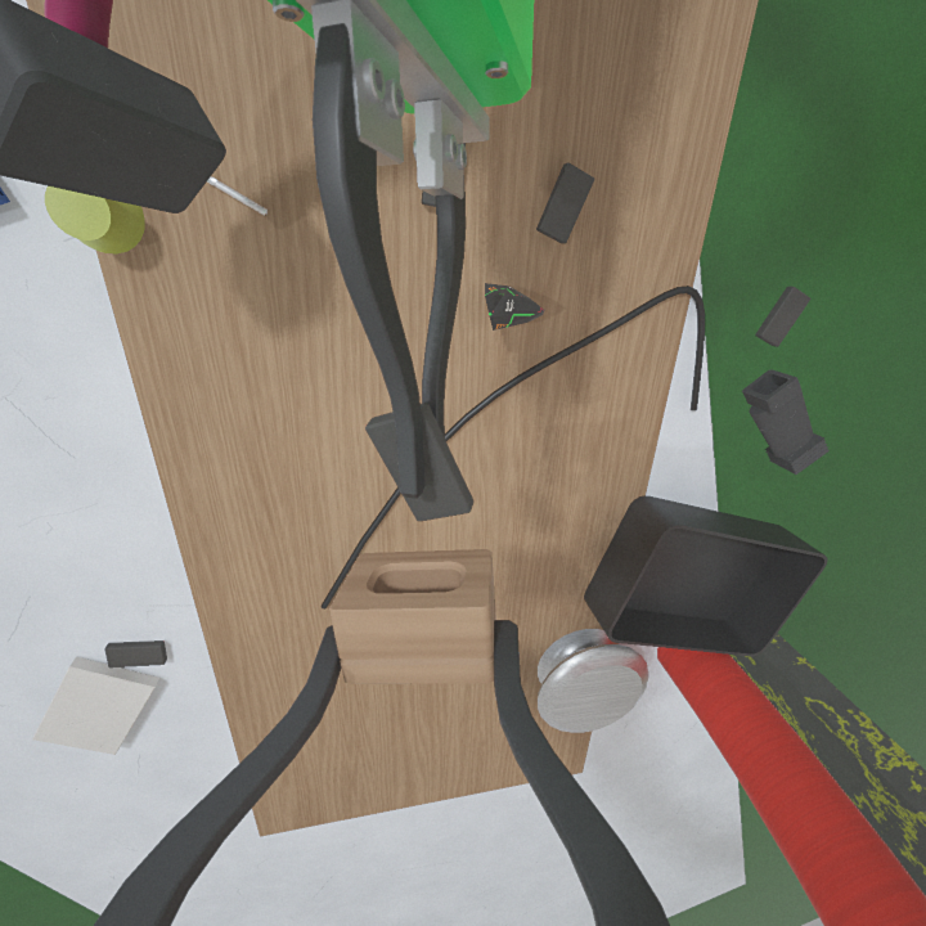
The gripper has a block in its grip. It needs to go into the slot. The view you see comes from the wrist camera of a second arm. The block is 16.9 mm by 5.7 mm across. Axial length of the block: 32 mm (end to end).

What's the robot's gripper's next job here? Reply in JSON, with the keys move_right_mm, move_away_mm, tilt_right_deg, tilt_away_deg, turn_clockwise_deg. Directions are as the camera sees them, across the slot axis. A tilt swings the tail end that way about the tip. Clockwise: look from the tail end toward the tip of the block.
{"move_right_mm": -9.8, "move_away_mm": -11.1, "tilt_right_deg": 19, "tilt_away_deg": 9, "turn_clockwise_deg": -11}
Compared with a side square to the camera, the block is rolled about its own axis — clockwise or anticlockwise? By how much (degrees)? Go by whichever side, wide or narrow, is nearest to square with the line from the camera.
clockwise, 31°
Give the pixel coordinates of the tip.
(446, 512)
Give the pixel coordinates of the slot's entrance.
(416, 576)
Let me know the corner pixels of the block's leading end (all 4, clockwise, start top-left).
(423, 511), (473, 502), (469, 513), (419, 521)
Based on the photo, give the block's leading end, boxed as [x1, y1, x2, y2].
[419, 502, 473, 521]
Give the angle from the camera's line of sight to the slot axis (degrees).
58°
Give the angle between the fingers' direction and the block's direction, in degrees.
23°
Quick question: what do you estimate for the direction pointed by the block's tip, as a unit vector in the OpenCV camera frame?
[0.37, 0.80, 0.48]
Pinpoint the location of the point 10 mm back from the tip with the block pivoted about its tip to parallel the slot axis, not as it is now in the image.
(442, 478)
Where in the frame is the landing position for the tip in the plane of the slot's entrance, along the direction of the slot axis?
(449, 551)
